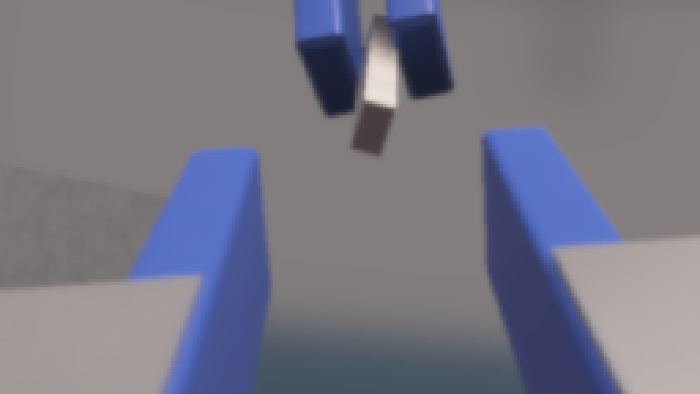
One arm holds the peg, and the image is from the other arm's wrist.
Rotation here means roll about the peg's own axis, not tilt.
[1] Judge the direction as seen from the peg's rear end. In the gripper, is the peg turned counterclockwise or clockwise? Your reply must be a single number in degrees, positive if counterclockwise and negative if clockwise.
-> +29

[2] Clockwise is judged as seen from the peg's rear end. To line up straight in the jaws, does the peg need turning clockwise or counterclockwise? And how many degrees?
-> 29° clockwise
